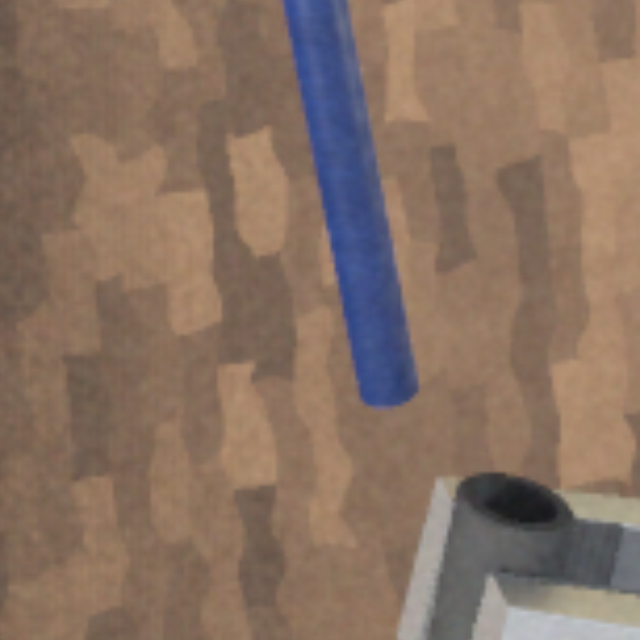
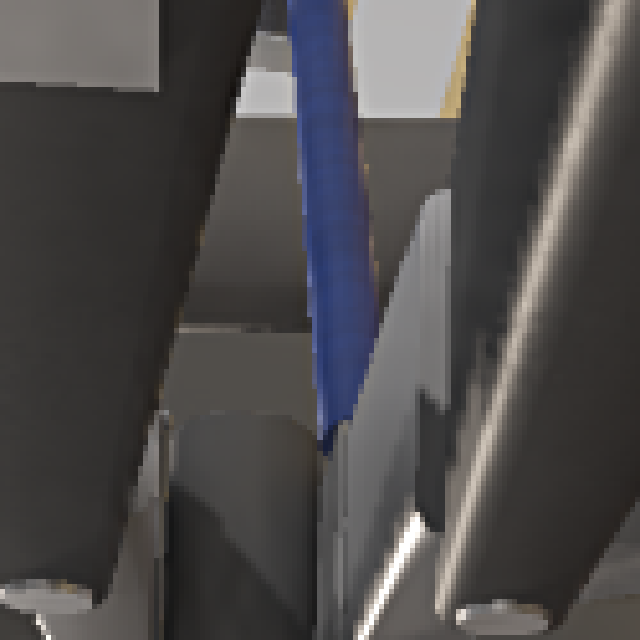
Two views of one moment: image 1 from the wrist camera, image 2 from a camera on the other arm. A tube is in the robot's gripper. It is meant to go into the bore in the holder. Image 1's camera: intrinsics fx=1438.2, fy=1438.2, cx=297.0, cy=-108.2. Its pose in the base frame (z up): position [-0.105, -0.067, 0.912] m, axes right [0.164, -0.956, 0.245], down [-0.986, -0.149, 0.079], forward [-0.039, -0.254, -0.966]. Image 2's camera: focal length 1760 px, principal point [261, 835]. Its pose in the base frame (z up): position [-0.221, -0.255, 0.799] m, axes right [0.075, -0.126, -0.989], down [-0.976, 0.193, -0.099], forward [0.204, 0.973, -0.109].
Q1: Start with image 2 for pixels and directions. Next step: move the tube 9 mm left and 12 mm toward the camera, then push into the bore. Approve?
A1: Not yet. Tilt the tube's back end 4 degrees right and 21 degrees toward the camera, pivoting on its tip. Then make that move, and slide it straight in.
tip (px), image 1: [389, 390]
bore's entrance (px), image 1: [516, 501]
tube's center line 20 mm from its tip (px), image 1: [354, 206]
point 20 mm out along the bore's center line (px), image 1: [556, 300]
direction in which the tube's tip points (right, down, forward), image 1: [0.18, 0.97, 0.19]
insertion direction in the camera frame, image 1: [-0.17, 0.98, 0.08]
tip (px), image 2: [357, 442]
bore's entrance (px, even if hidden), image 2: [245, 440]
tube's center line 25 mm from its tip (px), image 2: [339, 244]
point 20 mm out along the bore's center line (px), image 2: [253, 201]
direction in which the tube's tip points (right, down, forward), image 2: [0.04, 0.84, -0.54]
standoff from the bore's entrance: 5 mm
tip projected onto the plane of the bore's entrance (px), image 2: [355, 503]
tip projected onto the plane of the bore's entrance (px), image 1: [379, 441]
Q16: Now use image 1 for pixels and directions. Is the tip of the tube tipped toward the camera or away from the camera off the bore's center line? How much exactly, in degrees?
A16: 10 degrees away
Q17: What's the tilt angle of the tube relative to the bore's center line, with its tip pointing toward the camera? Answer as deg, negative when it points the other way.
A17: -10
